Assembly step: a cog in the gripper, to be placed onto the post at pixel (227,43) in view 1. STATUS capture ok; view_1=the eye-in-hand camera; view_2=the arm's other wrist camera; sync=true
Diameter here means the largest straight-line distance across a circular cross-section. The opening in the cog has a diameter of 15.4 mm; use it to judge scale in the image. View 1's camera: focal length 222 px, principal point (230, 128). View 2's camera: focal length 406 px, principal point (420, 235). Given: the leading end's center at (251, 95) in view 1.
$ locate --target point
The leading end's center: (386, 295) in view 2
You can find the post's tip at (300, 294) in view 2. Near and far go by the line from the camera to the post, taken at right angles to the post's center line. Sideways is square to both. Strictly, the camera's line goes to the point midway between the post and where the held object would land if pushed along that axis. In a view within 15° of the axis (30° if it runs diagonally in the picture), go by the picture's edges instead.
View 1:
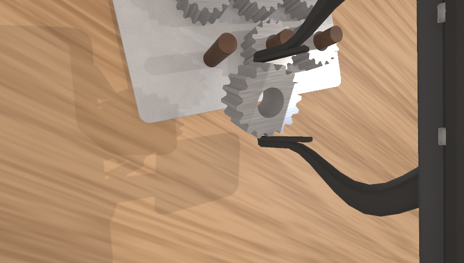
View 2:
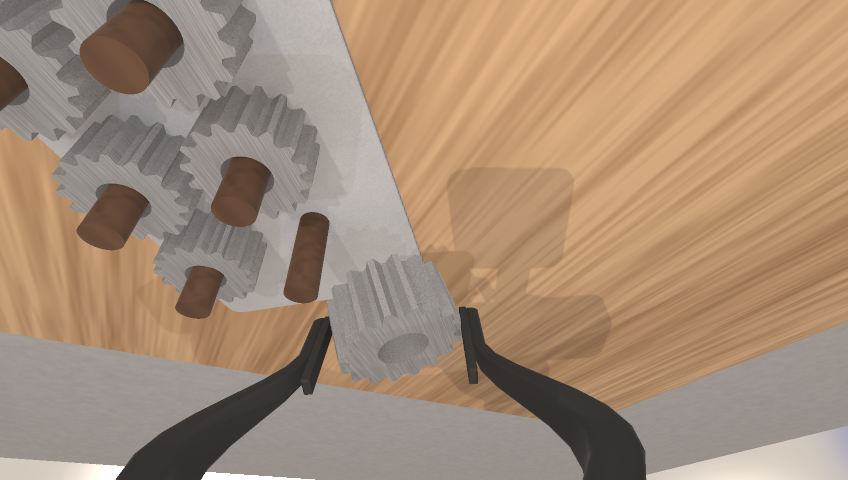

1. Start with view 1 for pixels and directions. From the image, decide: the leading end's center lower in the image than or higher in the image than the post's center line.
Lower

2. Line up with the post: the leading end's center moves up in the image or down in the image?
Up

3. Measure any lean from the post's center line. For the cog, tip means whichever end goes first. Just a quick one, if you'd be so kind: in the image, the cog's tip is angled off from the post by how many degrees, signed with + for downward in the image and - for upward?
-15.7°
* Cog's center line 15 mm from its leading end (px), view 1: (265, 101)
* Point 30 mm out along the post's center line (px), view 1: (250, 21)
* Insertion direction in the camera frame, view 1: [-0.36, -0.02, 0.93]
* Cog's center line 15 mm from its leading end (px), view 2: (398, 334)
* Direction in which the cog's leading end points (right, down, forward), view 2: [-0.31, -0.68, 0.67]
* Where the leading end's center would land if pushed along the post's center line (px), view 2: (386, 273)
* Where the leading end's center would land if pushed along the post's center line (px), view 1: (245, 97)

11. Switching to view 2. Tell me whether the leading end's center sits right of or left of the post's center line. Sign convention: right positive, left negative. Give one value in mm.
28.2

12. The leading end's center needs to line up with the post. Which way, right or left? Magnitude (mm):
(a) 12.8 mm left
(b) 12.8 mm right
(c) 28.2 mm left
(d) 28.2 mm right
c

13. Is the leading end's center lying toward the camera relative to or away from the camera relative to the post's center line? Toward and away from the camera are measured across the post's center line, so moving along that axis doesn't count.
Toward

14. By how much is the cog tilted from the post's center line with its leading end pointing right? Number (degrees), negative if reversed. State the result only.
-15.3

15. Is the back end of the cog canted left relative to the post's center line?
No
